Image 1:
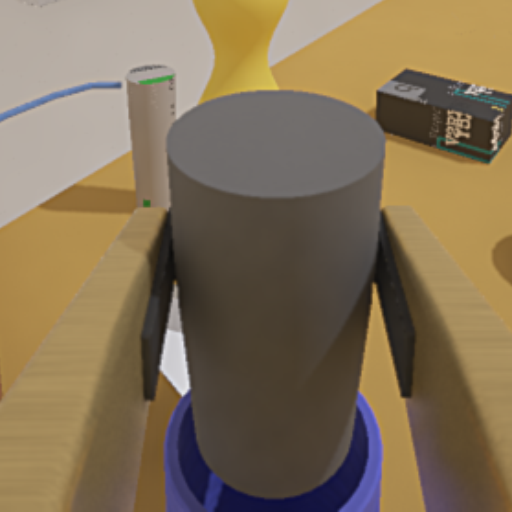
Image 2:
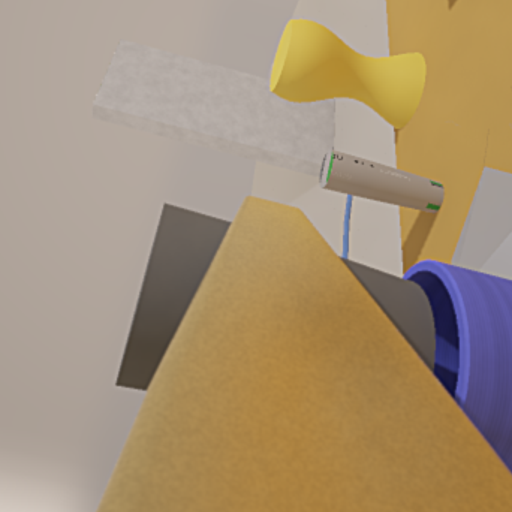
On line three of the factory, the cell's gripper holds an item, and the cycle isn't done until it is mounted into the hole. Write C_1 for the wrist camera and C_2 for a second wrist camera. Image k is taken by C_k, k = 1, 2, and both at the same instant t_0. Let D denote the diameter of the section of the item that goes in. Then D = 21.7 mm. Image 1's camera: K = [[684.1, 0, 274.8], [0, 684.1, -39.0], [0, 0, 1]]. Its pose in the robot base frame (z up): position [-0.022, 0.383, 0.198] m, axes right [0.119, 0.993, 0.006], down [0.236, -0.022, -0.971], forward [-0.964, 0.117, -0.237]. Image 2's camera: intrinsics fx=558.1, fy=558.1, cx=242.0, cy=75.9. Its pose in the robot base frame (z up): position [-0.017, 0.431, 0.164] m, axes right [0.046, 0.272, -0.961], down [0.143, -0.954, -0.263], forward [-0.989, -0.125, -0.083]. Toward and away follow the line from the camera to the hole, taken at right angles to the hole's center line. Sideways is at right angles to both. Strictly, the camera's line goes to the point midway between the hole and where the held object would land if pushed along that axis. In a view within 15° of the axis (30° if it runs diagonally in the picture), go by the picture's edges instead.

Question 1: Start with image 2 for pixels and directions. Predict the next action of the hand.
It's lined up and straight, so guide it straight in.

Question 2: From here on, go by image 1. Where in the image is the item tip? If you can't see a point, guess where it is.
[274, 420]

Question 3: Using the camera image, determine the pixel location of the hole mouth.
[273, 434]

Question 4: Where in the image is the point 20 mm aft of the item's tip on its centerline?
[274, 274]

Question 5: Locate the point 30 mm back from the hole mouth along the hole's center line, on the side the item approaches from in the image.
[274, 211]

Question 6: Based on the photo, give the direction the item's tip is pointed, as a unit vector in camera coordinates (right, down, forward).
[-0.01, 0.97, 0.24]

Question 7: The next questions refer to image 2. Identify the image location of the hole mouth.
[416, 354]

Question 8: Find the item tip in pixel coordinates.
[402, 350]

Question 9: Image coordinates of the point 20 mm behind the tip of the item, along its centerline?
[264, 317]

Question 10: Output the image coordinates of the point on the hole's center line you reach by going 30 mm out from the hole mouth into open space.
[207, 304]

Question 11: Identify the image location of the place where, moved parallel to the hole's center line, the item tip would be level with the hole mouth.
[416, 353]

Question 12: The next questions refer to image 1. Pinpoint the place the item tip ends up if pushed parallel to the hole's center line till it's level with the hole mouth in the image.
[273, 434]

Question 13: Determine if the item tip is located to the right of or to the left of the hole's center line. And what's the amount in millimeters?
0.1 mm right
